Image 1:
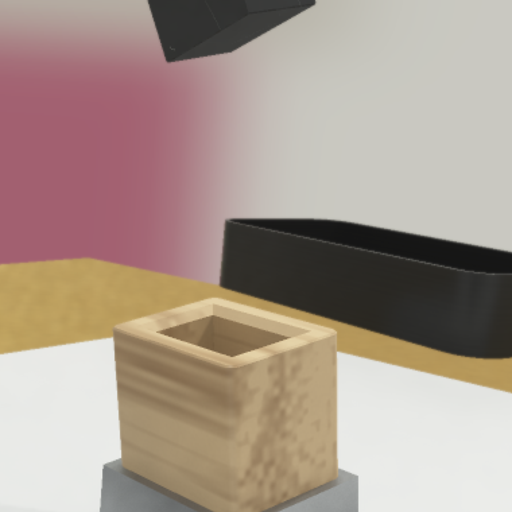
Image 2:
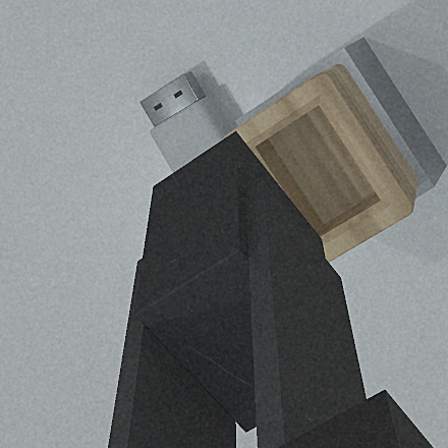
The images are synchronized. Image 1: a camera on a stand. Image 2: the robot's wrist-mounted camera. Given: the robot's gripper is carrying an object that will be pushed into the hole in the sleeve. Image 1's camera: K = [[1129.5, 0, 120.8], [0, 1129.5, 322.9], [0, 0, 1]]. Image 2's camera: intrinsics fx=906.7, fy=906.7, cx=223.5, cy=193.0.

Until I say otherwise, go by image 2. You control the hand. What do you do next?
Swing the object's tail end 13.1 degrees left and 16.0 degrees up in the image, pivoting on its leading end. Shift the object 5 mm right and 4 mm down in the image. Then slide it straight in.
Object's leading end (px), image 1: (239, 34)
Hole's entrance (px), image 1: (221, 328)
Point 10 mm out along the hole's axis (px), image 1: (220, 282)
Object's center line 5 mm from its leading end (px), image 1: (231, 9)
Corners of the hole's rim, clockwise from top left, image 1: (148, 325), (212, 307), (298, 331), (232, 352)
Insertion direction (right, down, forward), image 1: [0.06, 0.95, 0.29]
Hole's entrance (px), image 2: (316, 174)
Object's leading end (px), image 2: (238, 212)
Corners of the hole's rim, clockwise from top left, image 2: (253, 147), (317, 105), (380, 202), (314, 241)
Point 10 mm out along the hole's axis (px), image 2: (309, 182)
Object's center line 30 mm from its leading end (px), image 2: (241, 315)
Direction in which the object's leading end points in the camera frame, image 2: [0.00, -0.46, 0.89]
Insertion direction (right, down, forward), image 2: [0.24, -0.20, 0.95]
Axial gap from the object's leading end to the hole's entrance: 59 mm
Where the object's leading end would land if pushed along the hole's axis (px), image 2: (294, 157)
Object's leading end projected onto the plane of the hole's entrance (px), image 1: (248, 332)
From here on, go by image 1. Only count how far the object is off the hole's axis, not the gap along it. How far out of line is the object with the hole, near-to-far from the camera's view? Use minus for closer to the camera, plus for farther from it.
-3 mm
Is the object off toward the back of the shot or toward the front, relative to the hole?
Toward the front
